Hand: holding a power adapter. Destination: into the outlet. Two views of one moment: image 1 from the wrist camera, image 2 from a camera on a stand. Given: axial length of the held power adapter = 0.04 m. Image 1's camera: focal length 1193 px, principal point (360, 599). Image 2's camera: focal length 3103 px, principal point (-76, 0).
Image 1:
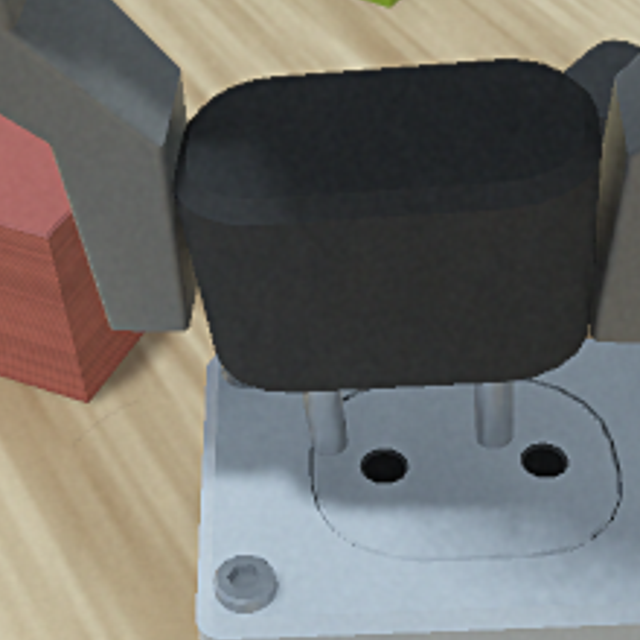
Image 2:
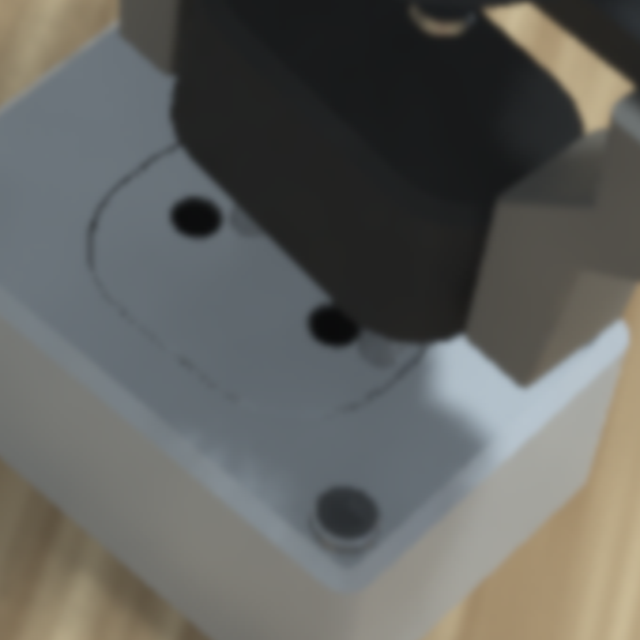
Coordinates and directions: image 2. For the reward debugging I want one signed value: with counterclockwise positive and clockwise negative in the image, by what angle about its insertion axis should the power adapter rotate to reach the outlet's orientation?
5°
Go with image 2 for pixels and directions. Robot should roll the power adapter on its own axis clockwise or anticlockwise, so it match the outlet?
anticlockwise
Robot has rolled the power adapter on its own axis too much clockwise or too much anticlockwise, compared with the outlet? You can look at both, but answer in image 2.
clockwise
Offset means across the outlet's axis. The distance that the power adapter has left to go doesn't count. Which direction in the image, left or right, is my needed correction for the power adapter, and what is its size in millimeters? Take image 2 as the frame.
Left, 5 mm
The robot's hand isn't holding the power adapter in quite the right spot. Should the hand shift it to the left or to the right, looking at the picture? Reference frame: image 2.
It should shift it to the left.
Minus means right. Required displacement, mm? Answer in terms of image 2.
5 mm
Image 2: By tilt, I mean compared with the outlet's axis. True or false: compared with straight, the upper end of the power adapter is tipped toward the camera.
True
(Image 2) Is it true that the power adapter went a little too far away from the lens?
No
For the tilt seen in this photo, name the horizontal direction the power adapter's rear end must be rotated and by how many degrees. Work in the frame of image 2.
Left, 5°
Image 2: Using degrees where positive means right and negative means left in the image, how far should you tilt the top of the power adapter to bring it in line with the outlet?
-5°
